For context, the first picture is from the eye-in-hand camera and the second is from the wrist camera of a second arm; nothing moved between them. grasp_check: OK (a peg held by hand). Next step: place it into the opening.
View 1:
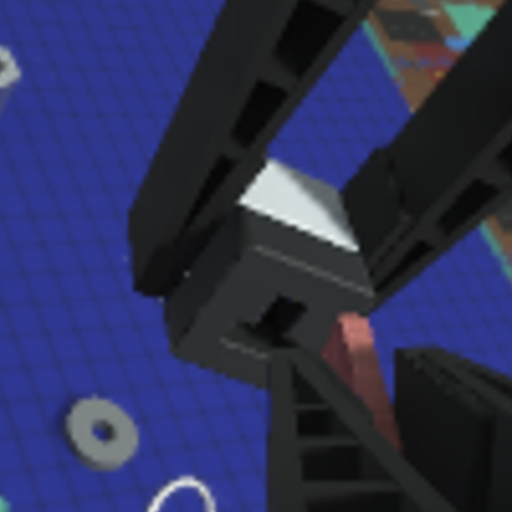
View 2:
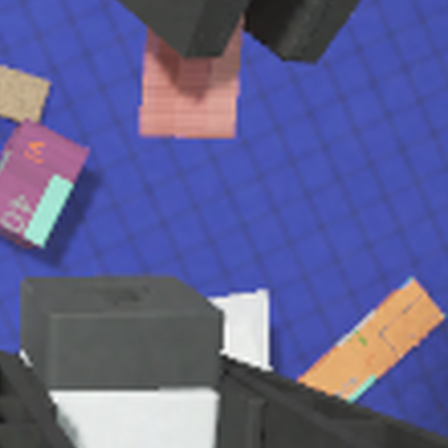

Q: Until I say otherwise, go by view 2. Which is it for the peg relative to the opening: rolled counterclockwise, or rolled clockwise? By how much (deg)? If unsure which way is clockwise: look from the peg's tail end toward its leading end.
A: 16° counterclockwise
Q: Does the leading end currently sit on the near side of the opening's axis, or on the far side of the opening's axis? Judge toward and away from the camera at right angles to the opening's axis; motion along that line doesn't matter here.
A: Near side
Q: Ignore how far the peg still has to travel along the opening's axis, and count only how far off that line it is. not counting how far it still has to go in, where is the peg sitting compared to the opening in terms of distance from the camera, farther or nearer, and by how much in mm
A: nearer, 11.4 mm
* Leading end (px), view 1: x=340, y=341
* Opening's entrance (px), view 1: x=272, y=327
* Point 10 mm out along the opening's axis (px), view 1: x=287, y=383
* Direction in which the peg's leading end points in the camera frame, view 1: [-0.03, -0.66, 0.75]
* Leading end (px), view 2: x=195, y=137
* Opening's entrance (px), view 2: x=116, y=292
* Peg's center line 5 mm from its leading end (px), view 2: x=200, y=83
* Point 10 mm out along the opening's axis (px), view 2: x=121, y=203
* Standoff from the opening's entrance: 18.1 mm
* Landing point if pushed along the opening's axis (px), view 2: x=183, y=320
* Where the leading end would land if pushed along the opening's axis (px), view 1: x=307, y=239
